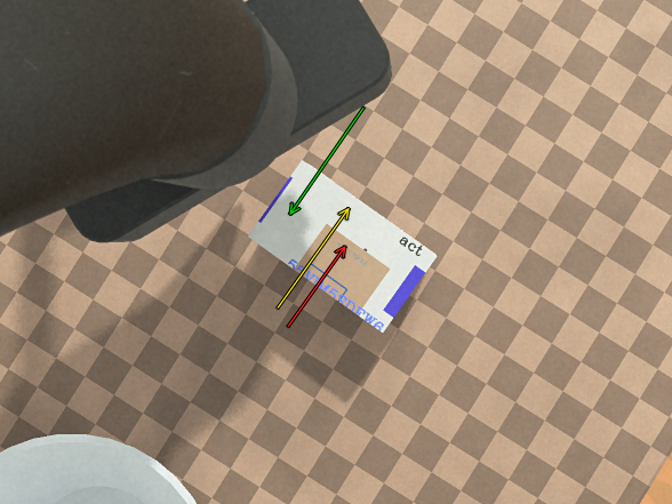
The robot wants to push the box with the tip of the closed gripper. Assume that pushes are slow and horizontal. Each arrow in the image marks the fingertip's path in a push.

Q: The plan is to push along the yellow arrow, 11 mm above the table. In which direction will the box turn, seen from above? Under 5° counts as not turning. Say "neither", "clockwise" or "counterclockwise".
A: clockwise

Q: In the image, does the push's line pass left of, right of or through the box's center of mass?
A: Left of it

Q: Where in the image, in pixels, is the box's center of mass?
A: (345, 245)

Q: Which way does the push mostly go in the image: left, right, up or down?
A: up
